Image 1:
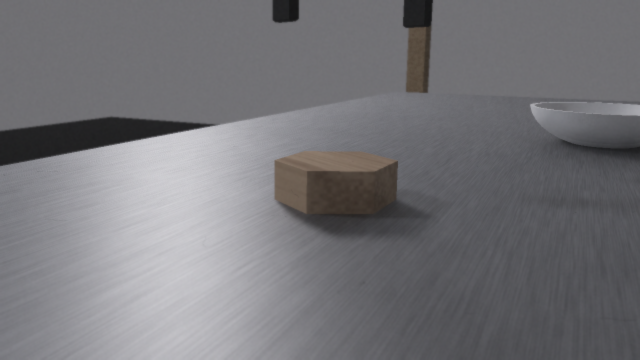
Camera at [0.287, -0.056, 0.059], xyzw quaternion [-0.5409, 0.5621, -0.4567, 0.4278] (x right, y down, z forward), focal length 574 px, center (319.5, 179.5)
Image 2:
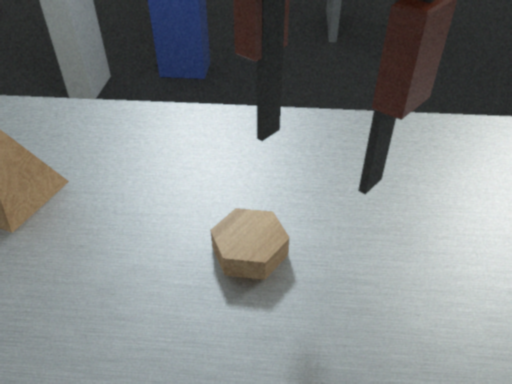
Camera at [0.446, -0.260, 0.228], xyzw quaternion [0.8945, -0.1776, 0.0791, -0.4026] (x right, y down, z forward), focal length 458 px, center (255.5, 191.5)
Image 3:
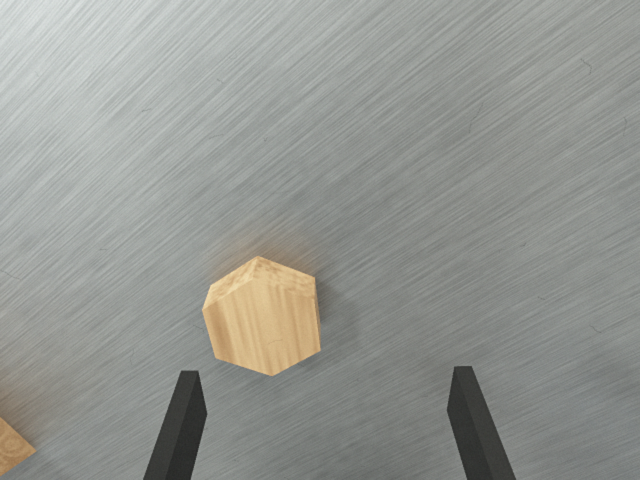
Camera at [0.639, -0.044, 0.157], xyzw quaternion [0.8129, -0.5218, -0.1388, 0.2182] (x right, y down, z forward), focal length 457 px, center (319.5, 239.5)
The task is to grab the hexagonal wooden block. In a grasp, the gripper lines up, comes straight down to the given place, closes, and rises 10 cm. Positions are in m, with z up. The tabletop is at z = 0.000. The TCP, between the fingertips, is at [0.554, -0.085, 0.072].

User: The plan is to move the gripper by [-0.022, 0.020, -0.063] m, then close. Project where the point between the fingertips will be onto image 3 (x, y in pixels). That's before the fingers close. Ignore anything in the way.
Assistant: [255, 286]

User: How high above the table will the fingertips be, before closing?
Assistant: 0.009 m

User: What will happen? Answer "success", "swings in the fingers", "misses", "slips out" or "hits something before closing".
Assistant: success
